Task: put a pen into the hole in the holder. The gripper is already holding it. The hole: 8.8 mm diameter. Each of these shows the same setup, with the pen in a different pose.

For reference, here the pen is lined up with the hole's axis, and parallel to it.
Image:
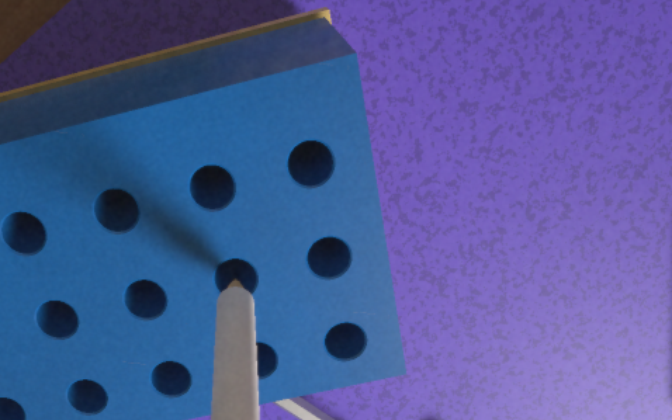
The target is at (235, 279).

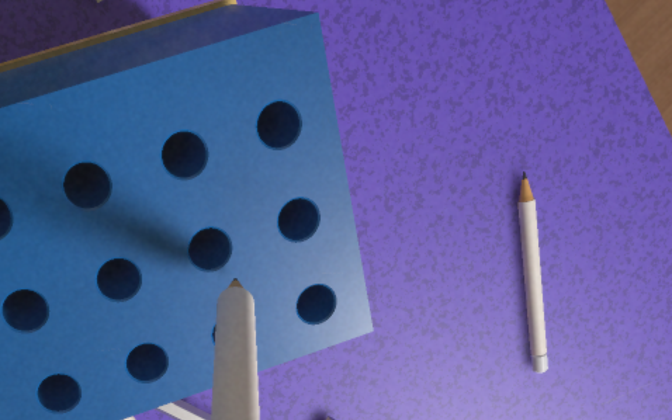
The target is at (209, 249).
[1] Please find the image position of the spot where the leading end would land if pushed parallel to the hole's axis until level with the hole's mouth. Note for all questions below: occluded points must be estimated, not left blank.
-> (232, 276)
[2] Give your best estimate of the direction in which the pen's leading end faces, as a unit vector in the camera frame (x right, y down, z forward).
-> [0.00, -0.51, 0.86]
